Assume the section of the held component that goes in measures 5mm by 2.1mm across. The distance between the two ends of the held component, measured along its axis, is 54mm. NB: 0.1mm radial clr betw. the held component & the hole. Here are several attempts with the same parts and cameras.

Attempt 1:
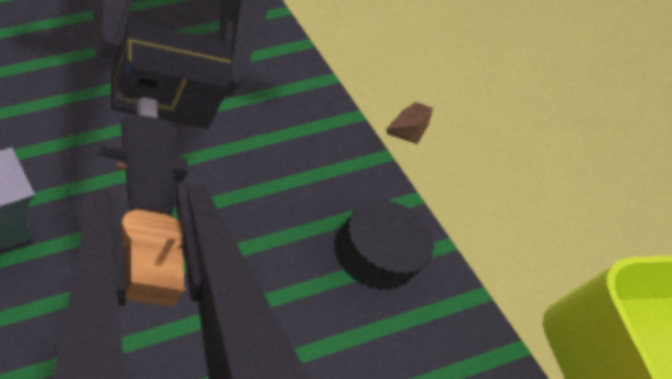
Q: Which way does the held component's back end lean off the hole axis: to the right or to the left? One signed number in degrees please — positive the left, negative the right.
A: 0
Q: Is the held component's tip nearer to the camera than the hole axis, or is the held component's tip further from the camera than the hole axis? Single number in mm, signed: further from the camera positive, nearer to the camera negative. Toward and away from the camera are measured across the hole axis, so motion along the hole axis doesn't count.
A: 0.1
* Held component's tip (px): (148, 101)

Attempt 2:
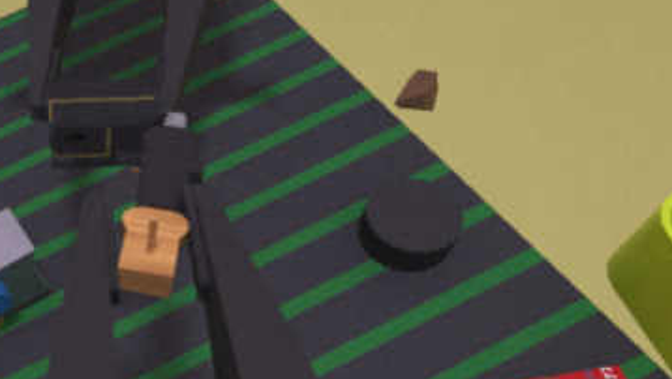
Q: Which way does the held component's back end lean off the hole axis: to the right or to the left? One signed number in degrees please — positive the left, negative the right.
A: 13
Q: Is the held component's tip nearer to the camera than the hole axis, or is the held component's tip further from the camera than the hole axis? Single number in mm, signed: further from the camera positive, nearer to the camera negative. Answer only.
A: -3.2
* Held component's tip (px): (176, 116)

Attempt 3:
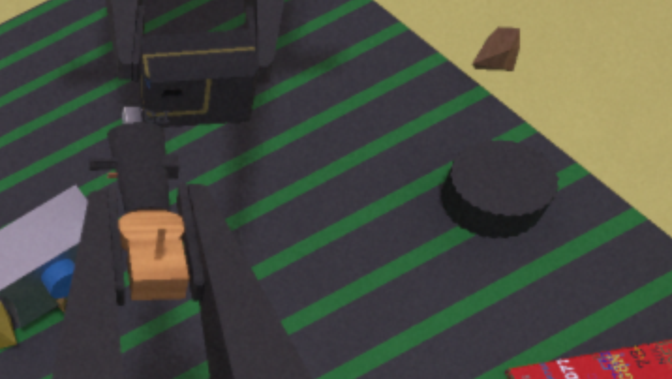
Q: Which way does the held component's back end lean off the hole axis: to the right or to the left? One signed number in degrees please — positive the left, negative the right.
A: -1
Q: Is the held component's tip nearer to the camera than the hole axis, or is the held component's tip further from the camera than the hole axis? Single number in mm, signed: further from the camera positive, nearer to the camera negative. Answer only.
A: 1.7
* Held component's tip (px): (132, 110)
